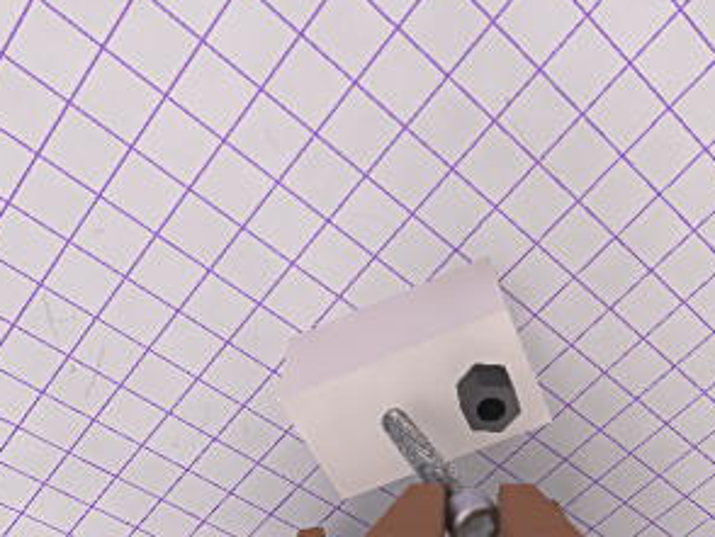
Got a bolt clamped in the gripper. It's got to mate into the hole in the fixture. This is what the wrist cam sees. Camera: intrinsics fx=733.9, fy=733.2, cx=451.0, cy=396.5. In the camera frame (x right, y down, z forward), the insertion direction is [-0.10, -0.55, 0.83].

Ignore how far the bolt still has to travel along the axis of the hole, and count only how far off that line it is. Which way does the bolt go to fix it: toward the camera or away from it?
Away from the camera, 4.7 mm.
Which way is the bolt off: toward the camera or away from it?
Toward the camera, 4.7 mm.
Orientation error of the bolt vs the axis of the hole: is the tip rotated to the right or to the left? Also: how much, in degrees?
left, 18°
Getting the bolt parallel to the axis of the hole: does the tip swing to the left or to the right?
right
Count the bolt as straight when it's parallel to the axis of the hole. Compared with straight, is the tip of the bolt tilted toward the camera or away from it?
The tip is tilted 7° away from the camera.
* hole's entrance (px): [491, 409]
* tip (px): [393, 419]
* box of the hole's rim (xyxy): [476, 397, 506, 422]
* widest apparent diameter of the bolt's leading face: 27 px
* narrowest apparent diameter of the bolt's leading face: 23 px
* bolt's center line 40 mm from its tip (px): [469, 516]
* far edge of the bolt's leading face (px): [395, 431]
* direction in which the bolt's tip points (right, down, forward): [-0.39, -0.38, 0.84]
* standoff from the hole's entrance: 4.8 mm
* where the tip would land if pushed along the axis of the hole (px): [392, 407]
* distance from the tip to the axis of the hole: 22.1 mm
